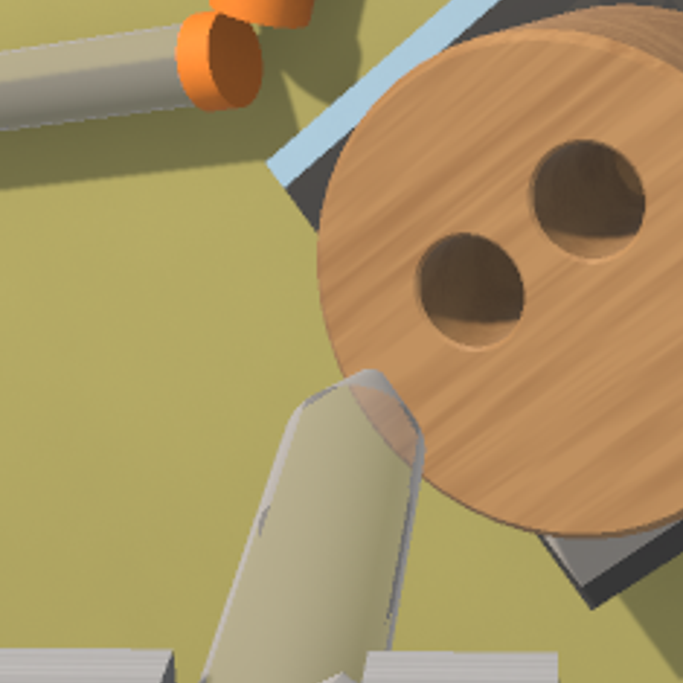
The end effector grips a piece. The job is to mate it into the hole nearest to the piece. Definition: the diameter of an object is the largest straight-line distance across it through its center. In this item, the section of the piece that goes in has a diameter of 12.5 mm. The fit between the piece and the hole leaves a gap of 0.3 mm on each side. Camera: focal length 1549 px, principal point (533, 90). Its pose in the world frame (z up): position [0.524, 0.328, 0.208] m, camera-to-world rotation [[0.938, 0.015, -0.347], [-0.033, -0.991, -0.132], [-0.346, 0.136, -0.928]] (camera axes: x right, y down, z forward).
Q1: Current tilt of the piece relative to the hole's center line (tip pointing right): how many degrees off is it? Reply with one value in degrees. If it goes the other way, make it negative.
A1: -18
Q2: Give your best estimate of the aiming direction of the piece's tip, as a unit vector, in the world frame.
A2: [-0.30, 0.20, -0.93]
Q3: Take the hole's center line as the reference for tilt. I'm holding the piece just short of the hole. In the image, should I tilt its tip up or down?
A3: Down
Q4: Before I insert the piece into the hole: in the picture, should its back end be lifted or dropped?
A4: Lifted
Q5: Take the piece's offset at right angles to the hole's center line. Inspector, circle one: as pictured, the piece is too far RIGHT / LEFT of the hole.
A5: Right
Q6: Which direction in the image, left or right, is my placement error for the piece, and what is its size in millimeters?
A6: Right, 3 mm
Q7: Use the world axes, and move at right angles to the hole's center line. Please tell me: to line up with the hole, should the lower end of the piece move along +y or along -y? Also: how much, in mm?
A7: 0 mm
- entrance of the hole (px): (469, 292)
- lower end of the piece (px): (370, 383)
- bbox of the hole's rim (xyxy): [417, 237, 522, 347]
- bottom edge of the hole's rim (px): (469, 347)
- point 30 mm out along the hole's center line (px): (350, 372)
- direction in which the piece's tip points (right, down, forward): [0.03, -0.33, 0.94]
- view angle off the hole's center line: 27°
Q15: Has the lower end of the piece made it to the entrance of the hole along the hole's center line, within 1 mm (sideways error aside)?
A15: no
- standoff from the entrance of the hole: 32 mm
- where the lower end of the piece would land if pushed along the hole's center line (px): (494, 296)
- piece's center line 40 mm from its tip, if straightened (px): (120, 558)
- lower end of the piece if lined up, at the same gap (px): (341, 378)
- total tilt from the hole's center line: 21°
